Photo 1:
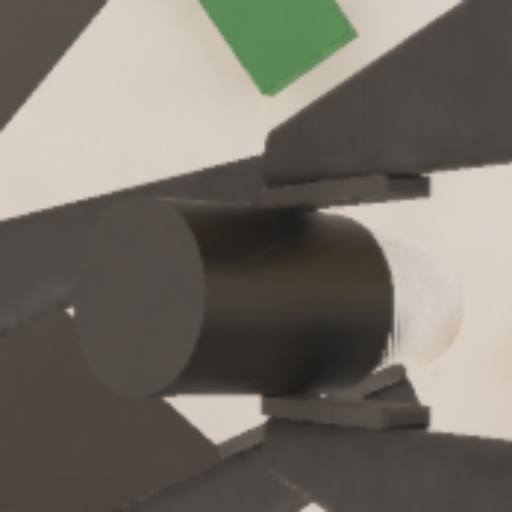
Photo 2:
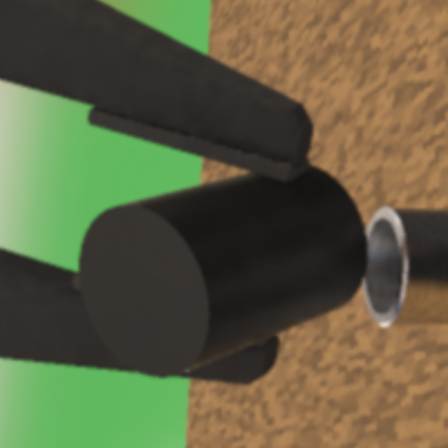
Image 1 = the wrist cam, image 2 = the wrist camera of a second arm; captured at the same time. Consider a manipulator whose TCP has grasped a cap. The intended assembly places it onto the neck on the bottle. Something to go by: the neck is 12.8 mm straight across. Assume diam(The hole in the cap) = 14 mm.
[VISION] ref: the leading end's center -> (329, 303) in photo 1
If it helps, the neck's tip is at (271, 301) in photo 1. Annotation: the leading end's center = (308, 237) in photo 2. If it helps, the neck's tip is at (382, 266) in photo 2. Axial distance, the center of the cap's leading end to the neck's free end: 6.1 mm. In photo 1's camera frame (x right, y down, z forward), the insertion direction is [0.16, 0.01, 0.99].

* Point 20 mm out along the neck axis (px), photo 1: (220, 300)
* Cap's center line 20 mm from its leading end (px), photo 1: (167, 297)
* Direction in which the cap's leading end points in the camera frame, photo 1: [0.67, 0.03, 0.75]
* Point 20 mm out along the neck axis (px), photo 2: (192, 264)
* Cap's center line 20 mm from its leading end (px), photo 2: (169, 283)
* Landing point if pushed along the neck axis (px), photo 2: (361, 238)
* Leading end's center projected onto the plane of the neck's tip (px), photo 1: (340, 304)
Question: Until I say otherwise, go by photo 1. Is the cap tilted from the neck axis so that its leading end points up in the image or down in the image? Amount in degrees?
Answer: Down, 1.4°
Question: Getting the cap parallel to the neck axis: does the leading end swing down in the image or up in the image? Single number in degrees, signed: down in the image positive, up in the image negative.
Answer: -1.4
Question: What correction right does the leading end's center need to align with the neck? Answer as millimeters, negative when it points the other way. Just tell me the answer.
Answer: -6.9
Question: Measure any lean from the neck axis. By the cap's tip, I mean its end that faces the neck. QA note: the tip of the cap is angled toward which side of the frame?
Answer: Right
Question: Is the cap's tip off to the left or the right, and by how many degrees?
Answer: The right, 32.6°
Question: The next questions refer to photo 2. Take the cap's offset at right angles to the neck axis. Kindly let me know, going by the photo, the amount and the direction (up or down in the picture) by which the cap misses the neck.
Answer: Up, 3.0 mm
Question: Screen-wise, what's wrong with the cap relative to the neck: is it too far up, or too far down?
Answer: It's too far up on the screen.
